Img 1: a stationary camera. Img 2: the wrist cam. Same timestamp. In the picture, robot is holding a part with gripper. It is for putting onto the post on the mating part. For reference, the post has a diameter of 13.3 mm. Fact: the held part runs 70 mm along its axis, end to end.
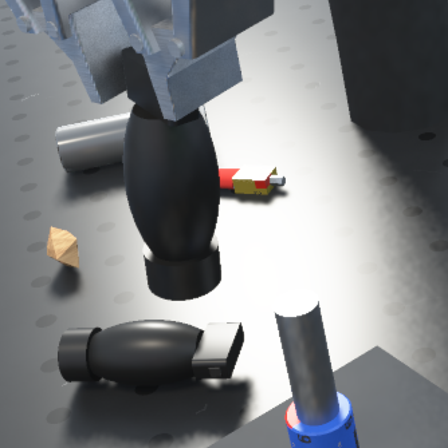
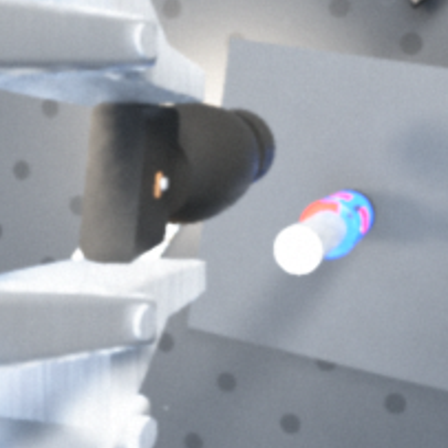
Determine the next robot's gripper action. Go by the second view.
Swing the part's tail end 6° toward the top of the picture and 3° to the far side, pivoting on its leading end. Move the part 33 mm toward the bottom of the picture and 6 mm to the near side. Then guide it straight on.
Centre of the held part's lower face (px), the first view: (185, 280)
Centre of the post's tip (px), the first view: (295, 302)
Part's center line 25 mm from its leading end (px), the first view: (175, 207)
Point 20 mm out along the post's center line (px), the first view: (283, 244)
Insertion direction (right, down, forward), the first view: [0.14, 0.88, 0.45]
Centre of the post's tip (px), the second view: (298, 250)
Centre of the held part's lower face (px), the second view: (237, 147)
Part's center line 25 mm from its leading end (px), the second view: (207, 157)
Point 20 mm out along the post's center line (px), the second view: (277, 264)
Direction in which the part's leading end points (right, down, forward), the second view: [0.13, -0.13, 0.98]
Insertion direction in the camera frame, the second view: [0.21, -0.05, 0.98]
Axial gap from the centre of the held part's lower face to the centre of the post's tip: 7 mm
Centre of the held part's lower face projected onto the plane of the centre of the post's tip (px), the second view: (245, 147)
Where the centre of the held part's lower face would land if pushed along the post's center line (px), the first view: (190, 298)
